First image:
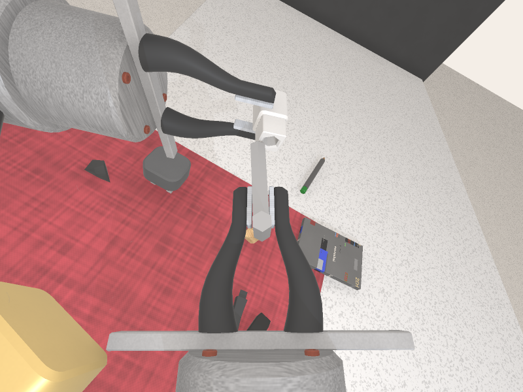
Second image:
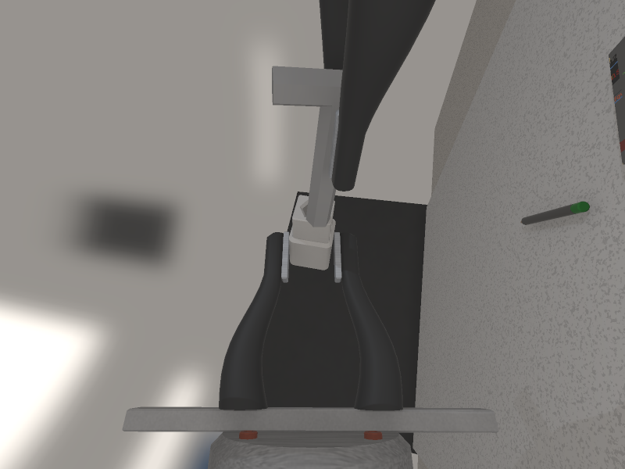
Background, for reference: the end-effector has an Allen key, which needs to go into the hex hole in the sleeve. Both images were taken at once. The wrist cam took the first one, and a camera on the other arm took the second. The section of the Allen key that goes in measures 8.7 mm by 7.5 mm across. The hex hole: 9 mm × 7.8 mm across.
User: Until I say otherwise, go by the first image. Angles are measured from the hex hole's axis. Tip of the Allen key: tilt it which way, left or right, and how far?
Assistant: 2° to the right
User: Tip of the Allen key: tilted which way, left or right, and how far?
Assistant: 2° to the left
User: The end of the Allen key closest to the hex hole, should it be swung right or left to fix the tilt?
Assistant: It should be swung right.
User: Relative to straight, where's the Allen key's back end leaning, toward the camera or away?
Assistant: It's leaning away from the camera.
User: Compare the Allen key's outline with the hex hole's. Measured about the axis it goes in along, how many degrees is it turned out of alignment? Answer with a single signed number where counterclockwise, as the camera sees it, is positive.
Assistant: +18 degrees
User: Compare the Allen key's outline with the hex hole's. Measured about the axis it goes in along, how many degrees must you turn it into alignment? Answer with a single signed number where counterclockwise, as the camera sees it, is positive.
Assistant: -18 degrees
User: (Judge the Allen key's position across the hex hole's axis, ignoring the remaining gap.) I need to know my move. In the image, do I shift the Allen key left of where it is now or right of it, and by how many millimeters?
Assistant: Right of it, 6.7 mm
